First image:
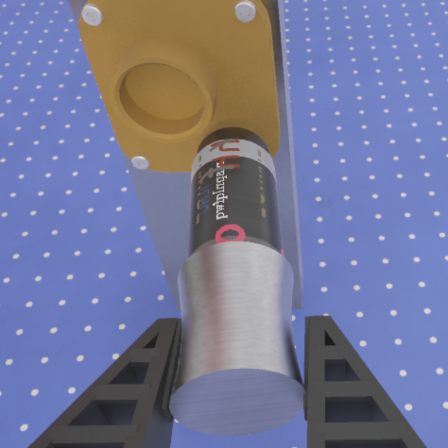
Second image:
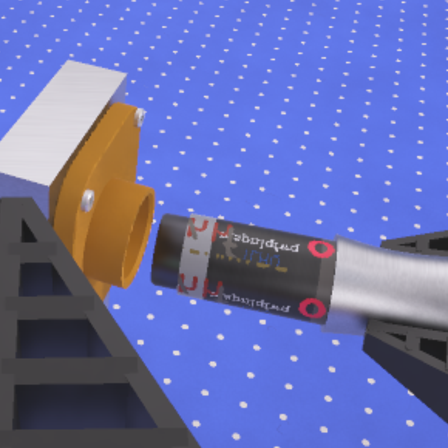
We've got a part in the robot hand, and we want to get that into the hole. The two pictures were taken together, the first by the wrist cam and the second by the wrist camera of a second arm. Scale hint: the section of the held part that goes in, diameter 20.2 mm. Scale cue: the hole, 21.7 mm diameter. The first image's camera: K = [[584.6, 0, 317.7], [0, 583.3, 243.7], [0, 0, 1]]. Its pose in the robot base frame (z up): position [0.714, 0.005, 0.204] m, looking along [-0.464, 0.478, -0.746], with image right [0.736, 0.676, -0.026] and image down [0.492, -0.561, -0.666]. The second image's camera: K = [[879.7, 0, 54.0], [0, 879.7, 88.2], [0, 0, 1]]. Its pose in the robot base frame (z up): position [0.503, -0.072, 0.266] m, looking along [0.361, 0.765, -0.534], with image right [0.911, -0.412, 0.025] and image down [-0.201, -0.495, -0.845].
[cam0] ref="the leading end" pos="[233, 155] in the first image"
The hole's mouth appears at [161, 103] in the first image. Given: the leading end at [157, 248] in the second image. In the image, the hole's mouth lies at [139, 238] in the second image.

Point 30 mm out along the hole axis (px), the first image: [137, 180]
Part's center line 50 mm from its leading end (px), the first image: [236, 294]
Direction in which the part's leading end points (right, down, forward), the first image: [-0.11, -0.73, 0.68]
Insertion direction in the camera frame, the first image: [0.00, -0.75, 0.67]
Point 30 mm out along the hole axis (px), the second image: [256, 273]
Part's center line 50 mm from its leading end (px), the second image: [344, 285]
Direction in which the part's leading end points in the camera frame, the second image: [-0.96, -0.16, 0.24]
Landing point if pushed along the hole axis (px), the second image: [153, 247]
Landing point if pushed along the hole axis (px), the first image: [233, 152]
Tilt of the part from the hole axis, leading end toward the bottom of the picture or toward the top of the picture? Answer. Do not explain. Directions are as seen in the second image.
Down
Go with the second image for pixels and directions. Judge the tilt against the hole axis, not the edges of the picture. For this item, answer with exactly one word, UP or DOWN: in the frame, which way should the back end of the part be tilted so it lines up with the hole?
DOWN
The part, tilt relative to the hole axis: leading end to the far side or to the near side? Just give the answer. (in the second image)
Near side
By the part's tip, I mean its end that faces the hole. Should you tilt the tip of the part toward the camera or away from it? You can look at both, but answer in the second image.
away
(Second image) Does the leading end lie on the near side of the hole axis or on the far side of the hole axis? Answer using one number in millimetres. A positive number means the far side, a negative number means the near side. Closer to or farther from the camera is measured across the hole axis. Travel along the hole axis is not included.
24
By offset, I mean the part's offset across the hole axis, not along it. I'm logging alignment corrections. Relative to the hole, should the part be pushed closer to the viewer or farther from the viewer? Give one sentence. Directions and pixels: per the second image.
It should be pushed closer to the viewer.
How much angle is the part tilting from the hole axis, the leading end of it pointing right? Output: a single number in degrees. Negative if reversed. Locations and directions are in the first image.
-5.7
